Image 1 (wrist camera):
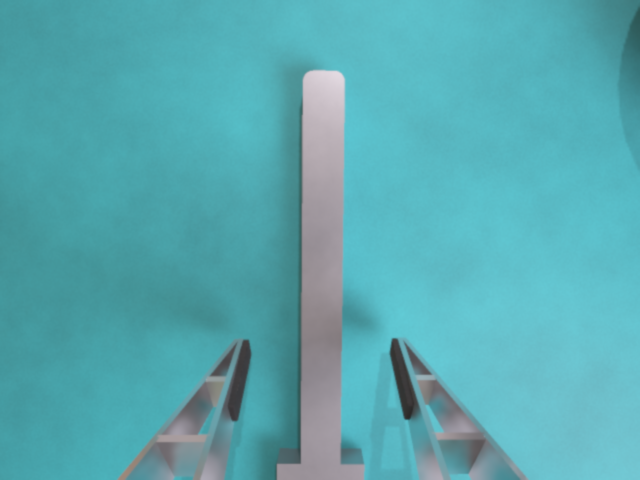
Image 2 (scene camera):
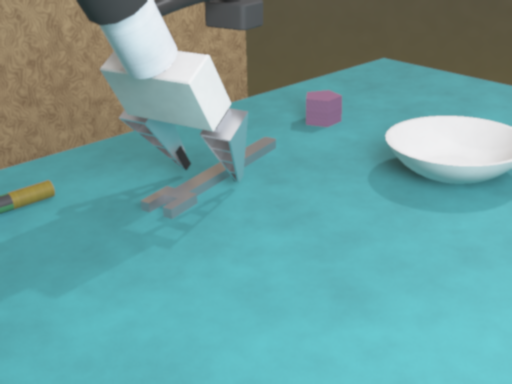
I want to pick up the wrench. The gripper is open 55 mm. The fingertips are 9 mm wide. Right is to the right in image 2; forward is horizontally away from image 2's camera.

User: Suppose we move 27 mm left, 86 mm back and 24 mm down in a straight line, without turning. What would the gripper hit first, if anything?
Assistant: The table
